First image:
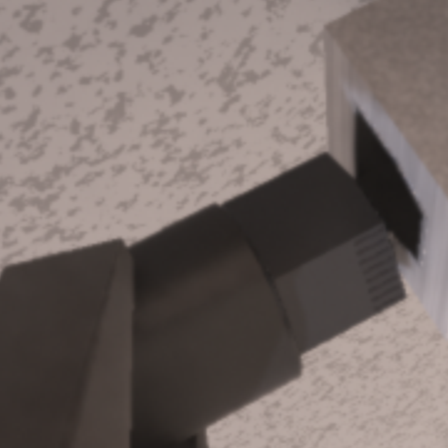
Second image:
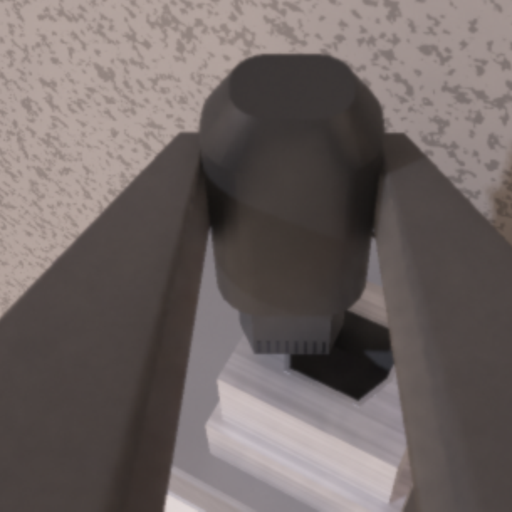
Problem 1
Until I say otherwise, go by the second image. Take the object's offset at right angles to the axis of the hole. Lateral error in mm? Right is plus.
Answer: -7.8 mm
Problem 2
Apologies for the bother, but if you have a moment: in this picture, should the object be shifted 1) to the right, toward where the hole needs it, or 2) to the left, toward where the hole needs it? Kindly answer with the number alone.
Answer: 1
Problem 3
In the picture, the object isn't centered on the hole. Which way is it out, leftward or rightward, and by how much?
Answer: Leftward, 7.8 mm
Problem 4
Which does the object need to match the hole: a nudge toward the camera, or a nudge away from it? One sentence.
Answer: It needs a nudge toward the camera.
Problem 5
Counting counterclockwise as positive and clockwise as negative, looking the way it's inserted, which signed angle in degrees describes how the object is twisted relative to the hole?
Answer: 27°
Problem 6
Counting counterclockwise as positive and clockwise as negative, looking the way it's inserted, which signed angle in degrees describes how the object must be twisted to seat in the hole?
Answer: -27°
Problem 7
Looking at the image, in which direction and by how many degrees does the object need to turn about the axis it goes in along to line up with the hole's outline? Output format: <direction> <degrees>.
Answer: clockwise 27
